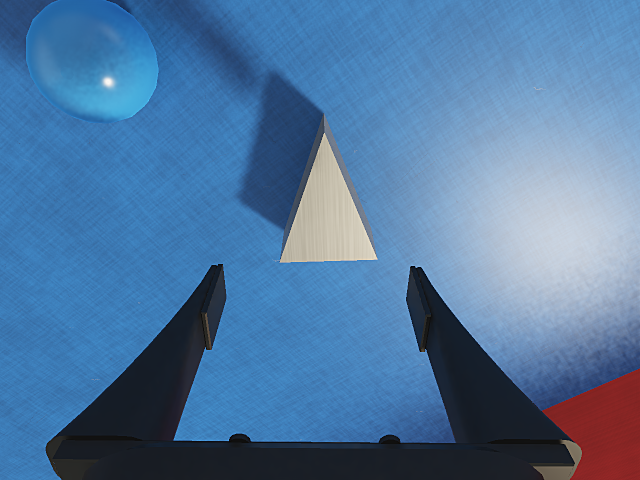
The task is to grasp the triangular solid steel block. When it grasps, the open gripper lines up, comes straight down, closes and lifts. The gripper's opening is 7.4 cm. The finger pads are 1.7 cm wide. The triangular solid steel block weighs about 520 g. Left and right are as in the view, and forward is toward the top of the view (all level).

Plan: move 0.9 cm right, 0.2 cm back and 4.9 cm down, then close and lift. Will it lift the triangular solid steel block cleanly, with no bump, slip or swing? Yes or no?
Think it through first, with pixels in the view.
Open fingertips: [261, 226] and [409, 228]
Their height above the table: 4.3 cm
Way in: clear.
Between the pads: nothing. They close 0.8 cm short of it.
Answer: No

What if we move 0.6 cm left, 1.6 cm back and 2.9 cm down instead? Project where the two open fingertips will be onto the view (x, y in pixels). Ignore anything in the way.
[227, 273] and [382, 275]

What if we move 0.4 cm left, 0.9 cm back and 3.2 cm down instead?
[231, 257] and [386, 259]

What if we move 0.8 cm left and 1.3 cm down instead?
[211, 263] and [383, 265]

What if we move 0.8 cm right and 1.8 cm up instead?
[238, 309] and [438, 311]
